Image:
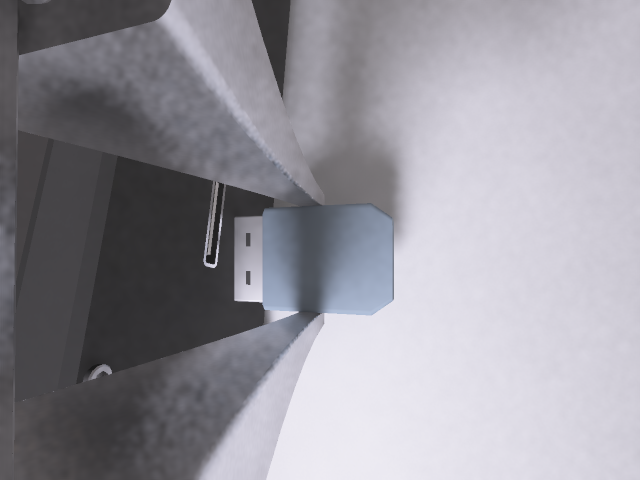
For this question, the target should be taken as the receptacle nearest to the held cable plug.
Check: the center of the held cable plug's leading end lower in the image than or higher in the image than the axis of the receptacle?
lower
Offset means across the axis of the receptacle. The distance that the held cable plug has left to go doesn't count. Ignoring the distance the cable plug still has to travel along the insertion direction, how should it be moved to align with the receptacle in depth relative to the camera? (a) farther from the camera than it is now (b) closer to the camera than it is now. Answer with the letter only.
b
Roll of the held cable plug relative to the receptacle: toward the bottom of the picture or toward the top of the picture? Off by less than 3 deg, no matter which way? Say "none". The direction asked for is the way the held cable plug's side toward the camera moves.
down
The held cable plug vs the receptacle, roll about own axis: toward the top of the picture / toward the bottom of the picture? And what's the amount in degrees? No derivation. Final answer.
down, 10 deg
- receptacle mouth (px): [215, 217]
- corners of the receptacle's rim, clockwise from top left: [216, 170], [224, 176], [214, 265], [205, 262]
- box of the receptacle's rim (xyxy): [205, 170, 224, 265]
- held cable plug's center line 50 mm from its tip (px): [388, 259]
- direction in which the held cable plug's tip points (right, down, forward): [-0.96, 0.00, 0.29]
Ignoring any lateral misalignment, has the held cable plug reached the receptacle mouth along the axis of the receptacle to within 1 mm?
yes
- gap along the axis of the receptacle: 0.2 mm
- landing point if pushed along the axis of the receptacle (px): [237, 258]
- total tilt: 0 deg
